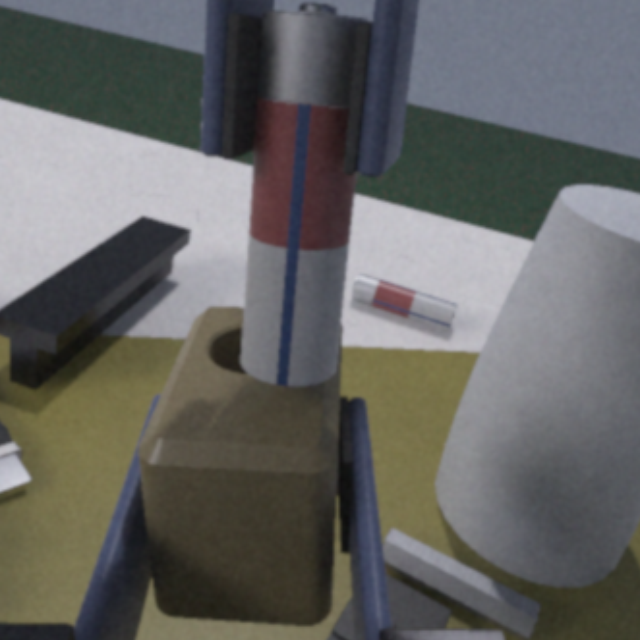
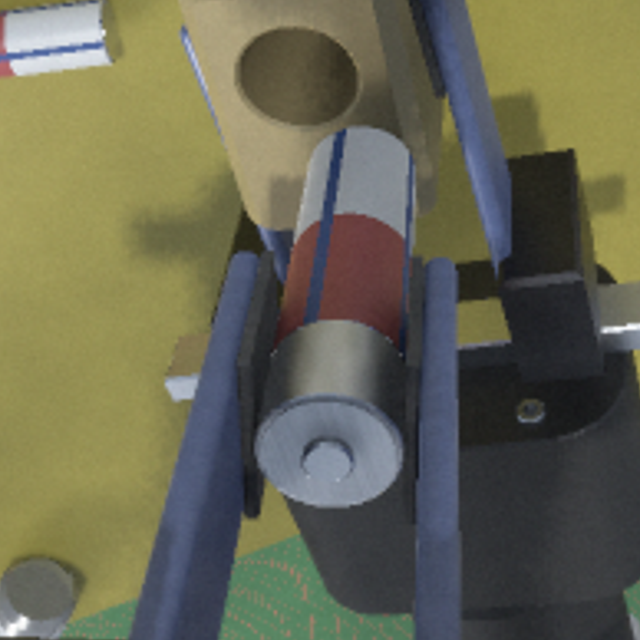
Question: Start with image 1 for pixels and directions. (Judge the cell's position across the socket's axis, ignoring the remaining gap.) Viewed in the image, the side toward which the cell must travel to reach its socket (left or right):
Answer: Left
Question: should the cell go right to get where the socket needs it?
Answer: no
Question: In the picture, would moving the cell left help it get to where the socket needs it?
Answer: Yes
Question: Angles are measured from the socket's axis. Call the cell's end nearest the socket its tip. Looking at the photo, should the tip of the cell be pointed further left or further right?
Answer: It should be pointed further right.
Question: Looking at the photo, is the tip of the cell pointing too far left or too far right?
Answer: It's pointing too far left.
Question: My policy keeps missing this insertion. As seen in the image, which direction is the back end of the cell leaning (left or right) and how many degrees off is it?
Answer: Right, 4.6 degrees
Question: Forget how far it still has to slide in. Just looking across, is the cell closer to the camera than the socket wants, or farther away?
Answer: closer
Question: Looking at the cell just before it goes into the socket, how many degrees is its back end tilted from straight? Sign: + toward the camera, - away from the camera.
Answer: -6.9°
